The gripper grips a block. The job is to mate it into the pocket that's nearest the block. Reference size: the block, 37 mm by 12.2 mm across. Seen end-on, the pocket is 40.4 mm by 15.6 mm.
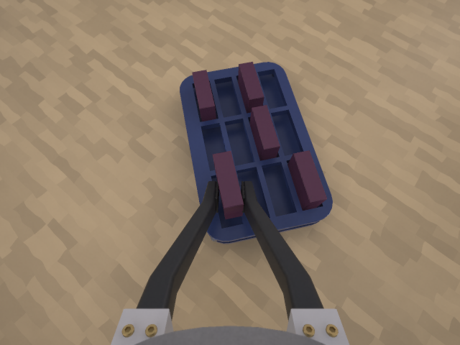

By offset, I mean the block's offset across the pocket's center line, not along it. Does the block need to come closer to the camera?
Yes.
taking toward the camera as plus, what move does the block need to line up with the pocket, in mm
+3 mm
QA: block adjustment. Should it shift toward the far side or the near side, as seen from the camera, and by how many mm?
Near side, 3 mm
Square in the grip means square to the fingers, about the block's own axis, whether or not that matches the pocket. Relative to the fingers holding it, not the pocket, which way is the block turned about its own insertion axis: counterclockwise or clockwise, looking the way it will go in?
Counterclockwise
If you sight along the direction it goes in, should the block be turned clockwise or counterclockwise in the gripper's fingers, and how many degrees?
Clockwise, 12 degrees
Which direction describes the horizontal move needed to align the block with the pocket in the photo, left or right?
Left
